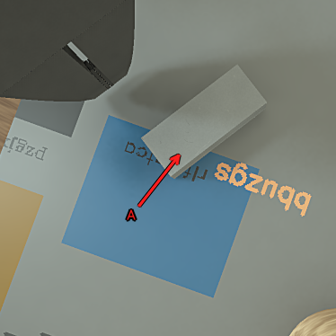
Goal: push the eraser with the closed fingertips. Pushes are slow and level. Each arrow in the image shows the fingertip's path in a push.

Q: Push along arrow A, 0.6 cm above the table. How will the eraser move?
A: It slides along with almost no turn.
